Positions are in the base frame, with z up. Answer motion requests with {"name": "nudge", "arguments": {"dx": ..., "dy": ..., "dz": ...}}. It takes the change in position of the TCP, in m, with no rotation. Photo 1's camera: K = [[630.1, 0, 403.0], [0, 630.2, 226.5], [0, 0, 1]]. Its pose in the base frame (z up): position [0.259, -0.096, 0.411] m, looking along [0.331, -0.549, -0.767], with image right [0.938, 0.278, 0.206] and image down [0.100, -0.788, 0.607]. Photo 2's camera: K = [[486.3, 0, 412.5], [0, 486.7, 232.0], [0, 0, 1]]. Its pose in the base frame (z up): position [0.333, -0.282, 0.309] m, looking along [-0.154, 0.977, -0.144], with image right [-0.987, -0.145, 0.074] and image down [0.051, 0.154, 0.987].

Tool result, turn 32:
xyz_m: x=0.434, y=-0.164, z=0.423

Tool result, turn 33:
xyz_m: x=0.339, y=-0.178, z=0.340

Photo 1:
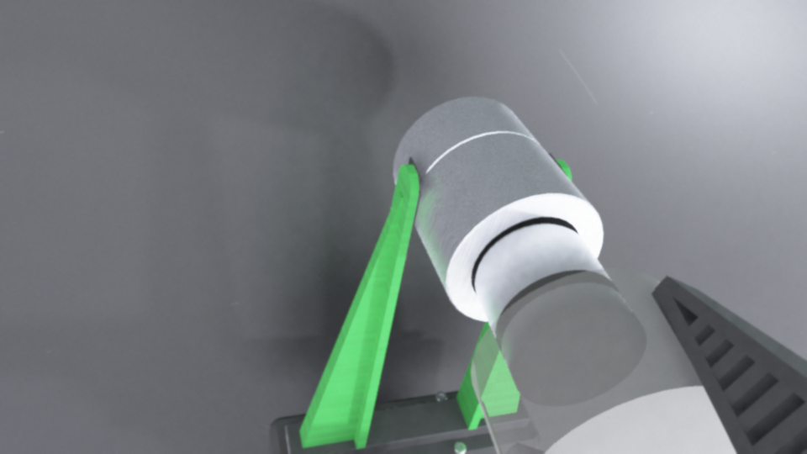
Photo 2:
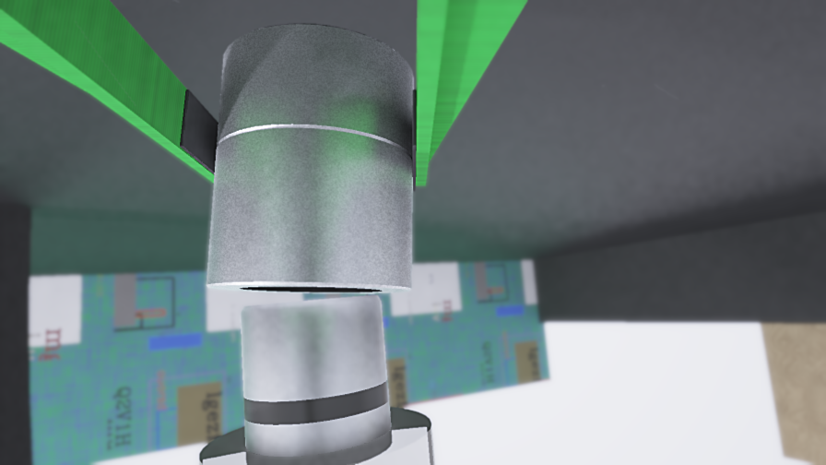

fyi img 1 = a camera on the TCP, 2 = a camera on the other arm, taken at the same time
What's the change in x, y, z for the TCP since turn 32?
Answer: x=-0.095, y=-0.014, z=-0.083
